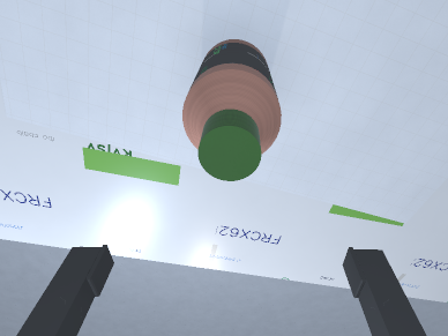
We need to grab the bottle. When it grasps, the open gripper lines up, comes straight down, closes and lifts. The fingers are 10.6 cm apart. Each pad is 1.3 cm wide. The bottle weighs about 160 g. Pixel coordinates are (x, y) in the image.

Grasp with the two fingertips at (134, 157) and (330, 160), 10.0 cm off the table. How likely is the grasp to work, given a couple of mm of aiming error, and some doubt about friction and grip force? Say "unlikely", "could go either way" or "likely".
unlikely
